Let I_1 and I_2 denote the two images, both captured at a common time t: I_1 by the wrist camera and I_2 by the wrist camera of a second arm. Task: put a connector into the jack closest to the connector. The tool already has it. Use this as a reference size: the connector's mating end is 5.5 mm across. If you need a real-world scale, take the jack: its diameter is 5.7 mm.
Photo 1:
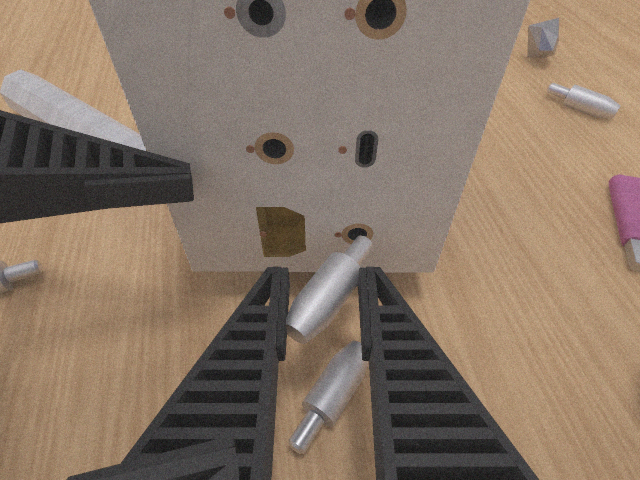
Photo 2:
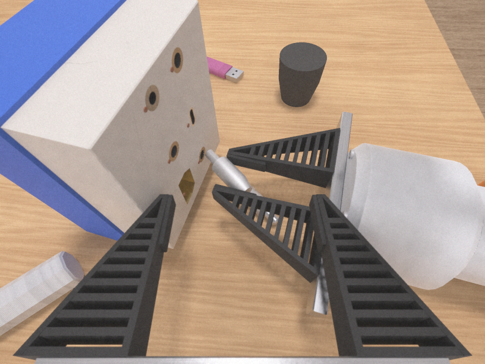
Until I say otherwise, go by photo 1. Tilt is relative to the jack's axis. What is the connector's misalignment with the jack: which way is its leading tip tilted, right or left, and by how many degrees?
Right, 33 degrees
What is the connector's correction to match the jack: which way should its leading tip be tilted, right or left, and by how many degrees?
Left, 33 degrees
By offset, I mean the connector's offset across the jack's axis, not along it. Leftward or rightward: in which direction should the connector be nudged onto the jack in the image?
Leftward
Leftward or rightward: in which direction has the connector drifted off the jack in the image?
Rightward
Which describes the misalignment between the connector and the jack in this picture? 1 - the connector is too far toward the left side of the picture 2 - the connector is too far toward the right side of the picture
2
